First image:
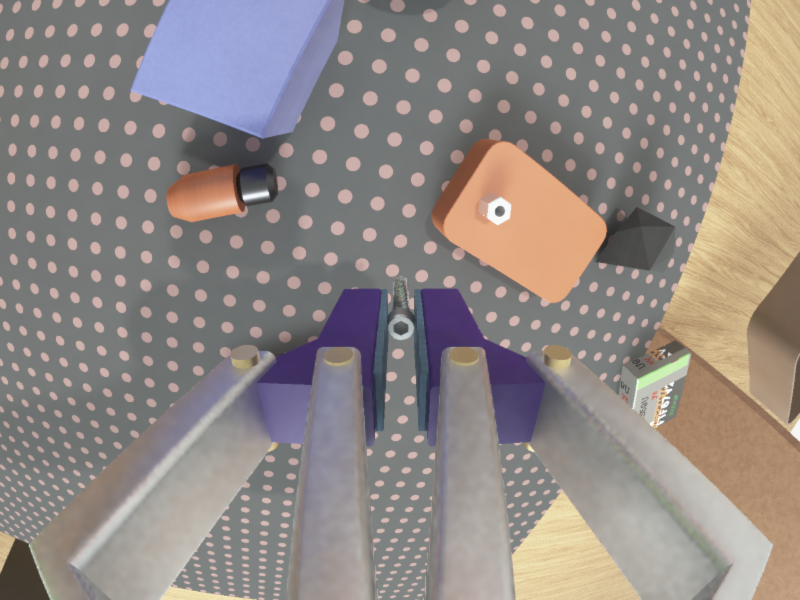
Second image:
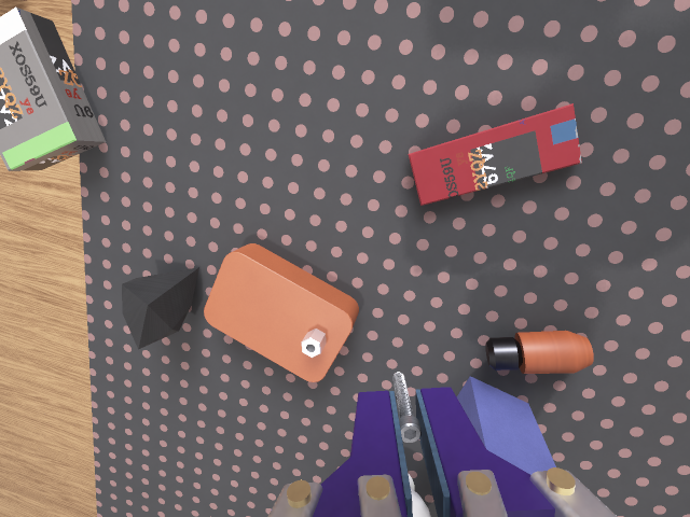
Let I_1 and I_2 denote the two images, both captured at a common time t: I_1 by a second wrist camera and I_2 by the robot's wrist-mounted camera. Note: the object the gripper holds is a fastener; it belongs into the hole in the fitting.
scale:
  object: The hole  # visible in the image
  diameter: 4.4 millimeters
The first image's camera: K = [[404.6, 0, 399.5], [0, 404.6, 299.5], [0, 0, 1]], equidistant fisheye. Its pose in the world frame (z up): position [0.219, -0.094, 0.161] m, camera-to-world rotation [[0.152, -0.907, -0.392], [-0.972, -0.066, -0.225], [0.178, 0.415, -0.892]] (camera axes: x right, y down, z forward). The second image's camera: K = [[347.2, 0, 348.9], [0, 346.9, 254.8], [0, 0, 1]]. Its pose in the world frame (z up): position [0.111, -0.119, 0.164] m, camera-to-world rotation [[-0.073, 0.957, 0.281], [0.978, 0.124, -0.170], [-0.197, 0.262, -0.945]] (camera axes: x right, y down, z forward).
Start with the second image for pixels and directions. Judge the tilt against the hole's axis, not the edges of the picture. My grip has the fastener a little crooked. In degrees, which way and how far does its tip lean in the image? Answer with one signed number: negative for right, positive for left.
10°
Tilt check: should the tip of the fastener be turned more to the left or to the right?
right
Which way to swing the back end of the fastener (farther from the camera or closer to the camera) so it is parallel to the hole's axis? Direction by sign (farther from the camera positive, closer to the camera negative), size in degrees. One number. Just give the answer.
4
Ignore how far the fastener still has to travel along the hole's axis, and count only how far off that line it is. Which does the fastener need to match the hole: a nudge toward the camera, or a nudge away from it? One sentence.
It needs a nudge away from the camera.
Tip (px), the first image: [401, 282]
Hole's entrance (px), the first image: [499, 211]
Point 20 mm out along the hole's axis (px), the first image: [524, 225]
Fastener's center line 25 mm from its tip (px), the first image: [401, 327]
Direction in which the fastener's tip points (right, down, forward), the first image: [0.00, -0.42, 0.91]
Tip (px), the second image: [398, 376]
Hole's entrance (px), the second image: [310, 348]
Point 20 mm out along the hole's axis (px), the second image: [295, 373]
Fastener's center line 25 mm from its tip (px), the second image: [409, 433]
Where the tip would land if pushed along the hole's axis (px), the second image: [403, 328]
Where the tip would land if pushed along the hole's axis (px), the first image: [382, 244]
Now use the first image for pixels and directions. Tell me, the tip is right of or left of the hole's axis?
Left
